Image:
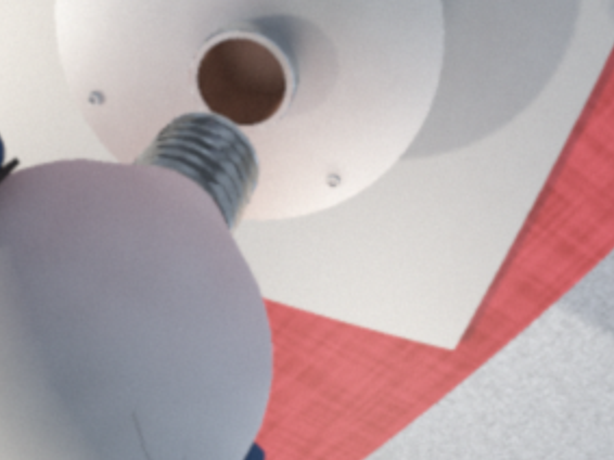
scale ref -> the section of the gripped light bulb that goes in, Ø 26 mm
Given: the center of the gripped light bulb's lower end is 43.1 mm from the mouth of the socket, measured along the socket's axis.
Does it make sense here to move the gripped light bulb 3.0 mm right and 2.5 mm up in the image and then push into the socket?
No. That move goes the wrong way. Tilt the gripped light bulb's rear end 3.5° right, pivoting on its leading end. Shift the gripped light bulb 3.0 mm left and 2.5 mm up in the image. Then push it straight in.
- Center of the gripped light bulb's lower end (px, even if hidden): (208, 160)
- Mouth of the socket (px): (240, 82)
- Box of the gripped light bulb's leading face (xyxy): [162, 112, 257, 204]
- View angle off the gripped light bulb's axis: 36.1°
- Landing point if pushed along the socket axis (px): (251, 90)
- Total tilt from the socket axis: 3.7°
